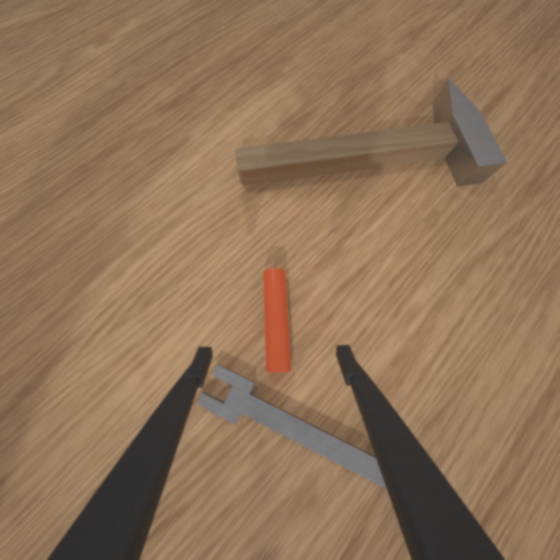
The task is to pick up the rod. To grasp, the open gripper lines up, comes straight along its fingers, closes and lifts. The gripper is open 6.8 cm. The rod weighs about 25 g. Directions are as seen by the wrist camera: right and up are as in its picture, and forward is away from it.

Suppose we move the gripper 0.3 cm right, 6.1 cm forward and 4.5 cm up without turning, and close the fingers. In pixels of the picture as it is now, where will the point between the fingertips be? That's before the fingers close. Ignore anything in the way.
(279, 272)

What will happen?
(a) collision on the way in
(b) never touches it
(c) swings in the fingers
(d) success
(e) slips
b

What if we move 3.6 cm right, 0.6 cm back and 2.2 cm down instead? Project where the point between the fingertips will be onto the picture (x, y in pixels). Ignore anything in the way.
(341, 394)

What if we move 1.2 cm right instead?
(296, 350)

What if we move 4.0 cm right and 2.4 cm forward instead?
(337, 340)

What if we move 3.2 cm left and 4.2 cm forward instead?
(230, 334)

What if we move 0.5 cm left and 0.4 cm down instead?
(265, 357)

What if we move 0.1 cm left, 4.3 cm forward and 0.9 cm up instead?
(274, 321)

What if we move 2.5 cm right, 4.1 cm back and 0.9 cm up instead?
(334, 355)

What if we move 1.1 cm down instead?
(274, 371)
